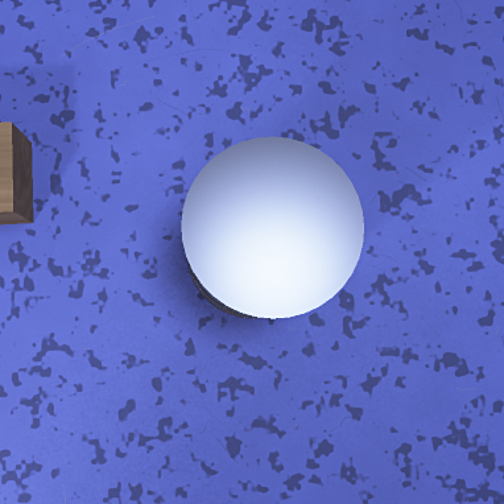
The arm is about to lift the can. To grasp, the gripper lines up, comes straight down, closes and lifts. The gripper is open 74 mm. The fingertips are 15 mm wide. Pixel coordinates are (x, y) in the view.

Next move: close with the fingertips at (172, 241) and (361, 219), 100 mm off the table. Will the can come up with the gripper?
Yes
